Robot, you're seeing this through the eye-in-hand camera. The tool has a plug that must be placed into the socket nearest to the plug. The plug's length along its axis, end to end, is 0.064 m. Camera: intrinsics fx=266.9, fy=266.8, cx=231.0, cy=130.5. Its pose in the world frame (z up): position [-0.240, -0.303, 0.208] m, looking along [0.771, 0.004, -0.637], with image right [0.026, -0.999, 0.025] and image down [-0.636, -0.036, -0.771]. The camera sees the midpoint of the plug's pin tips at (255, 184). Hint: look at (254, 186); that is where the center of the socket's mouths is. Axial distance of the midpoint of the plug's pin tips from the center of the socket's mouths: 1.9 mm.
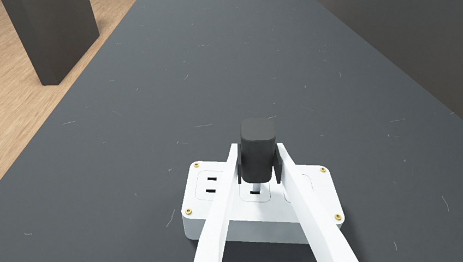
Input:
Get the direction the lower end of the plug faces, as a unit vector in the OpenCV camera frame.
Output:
[0.04, 0.72, 0.69]
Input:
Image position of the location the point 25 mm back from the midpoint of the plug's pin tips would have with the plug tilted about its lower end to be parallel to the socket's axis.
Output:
(258, 163)
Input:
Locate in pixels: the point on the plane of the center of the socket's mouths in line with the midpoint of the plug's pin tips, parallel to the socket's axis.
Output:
(255, 185)
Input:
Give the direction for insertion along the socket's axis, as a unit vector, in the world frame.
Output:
[0.00, 0.00, -1.00]
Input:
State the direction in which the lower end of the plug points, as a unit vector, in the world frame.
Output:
[0.08, -0.07, -0.99]
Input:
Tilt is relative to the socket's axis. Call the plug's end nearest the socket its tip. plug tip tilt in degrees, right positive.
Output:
3
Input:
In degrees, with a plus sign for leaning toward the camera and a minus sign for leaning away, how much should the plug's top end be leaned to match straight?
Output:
-5°
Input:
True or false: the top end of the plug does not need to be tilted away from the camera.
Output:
False
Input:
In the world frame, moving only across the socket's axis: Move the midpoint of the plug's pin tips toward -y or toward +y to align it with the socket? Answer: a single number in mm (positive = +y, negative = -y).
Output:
0.9
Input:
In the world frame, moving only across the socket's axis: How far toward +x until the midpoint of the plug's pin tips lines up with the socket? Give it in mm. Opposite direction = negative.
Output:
-0.8
